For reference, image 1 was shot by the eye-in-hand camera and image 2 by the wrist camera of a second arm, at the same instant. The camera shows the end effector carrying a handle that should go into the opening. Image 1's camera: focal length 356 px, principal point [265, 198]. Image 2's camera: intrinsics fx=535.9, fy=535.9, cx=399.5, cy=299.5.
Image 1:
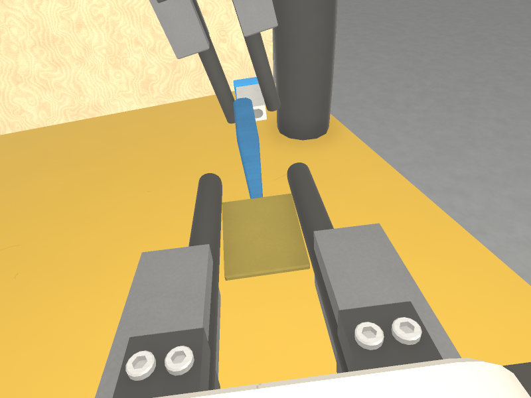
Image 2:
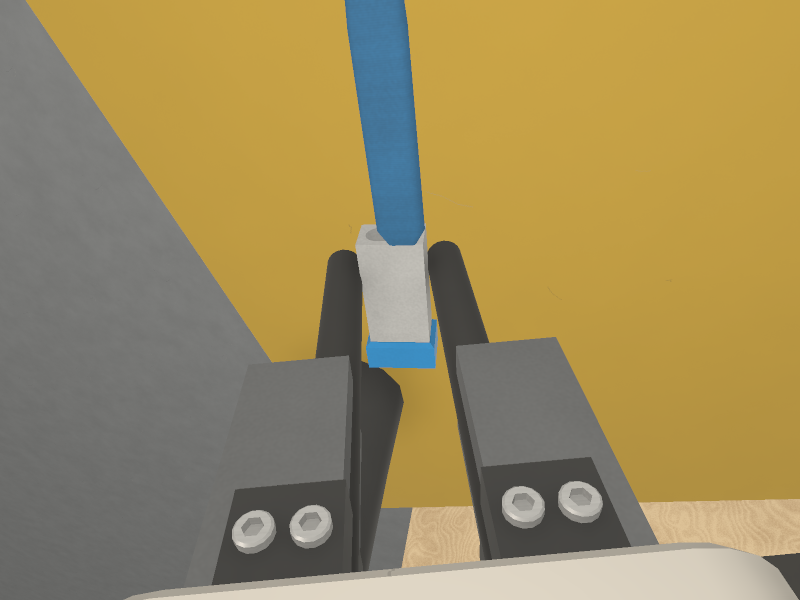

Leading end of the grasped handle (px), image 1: [242, 99]
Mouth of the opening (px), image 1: [252, 114]
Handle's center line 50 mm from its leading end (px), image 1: [248, 140]
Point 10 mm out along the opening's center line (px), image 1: [253, 121]
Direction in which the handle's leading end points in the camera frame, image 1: [-0.11, -0.65, 0.75]
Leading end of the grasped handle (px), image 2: [402, 242]
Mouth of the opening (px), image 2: [391, 234]
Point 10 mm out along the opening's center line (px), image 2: [387, 202]
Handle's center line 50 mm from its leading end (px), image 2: [376, 22]
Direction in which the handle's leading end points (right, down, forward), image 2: [0.10, 0.78, 0.61]
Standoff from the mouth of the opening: 6.2 mm
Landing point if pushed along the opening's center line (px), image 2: [404, 263]
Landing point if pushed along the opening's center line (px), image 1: [241, 95]

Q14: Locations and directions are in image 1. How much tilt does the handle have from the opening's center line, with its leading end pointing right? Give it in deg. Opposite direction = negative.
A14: -1.0

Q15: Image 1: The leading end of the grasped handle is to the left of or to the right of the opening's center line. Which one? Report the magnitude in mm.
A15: Left, 5.6 mm

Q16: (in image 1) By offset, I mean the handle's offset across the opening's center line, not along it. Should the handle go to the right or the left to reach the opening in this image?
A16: The right

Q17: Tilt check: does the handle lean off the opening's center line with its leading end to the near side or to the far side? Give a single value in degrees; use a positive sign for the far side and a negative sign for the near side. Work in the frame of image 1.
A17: -0.2

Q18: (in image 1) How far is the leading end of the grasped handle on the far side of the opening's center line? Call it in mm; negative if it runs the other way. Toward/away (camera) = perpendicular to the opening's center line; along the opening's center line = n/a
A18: -14.2

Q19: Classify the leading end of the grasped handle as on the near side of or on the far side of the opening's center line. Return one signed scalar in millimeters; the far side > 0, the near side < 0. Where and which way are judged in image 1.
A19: -14.2

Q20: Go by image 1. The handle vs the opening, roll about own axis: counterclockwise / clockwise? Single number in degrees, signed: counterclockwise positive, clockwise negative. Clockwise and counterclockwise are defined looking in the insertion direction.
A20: -2.2

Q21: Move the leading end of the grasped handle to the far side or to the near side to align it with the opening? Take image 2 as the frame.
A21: Far side

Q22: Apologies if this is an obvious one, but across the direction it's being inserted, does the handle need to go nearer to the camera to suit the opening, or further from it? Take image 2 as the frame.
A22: further
